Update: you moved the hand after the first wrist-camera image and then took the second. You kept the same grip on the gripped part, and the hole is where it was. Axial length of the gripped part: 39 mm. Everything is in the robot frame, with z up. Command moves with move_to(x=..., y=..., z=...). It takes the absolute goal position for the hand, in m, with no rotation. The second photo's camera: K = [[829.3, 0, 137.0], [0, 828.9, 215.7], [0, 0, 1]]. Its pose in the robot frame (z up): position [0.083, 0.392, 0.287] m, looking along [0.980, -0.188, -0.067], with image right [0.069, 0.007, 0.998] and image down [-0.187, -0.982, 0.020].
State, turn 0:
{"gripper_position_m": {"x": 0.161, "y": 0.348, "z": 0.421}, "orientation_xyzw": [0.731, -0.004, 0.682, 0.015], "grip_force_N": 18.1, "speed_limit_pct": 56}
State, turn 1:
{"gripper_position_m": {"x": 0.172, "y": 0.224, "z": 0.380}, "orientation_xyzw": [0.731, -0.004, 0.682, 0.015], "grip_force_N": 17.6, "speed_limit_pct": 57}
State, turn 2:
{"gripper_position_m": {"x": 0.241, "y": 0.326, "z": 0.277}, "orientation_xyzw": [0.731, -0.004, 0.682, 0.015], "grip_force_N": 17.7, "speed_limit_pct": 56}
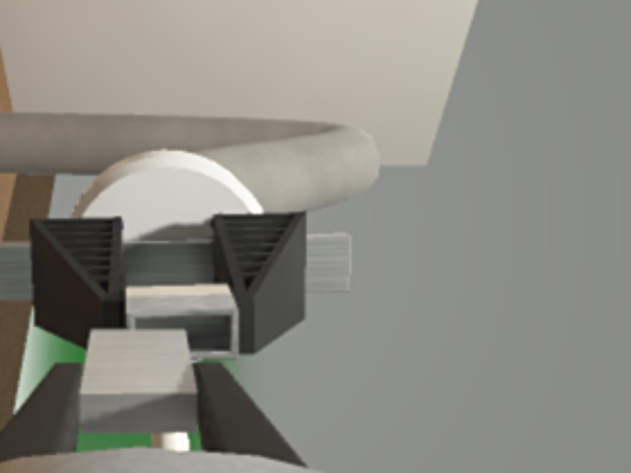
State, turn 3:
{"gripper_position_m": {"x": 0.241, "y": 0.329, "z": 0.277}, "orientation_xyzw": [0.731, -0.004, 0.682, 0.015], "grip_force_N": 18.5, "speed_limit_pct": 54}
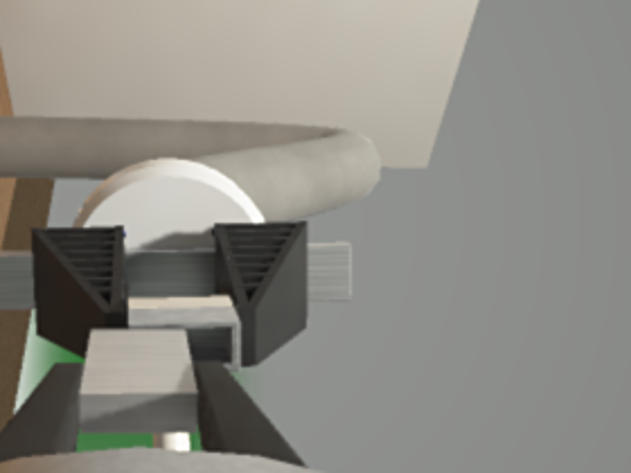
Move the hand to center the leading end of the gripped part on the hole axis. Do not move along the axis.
move_to(x=0.242, y=0.327, z=0.288)
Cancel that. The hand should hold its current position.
move_to(x=0.241, y=0.329, z=0.277)
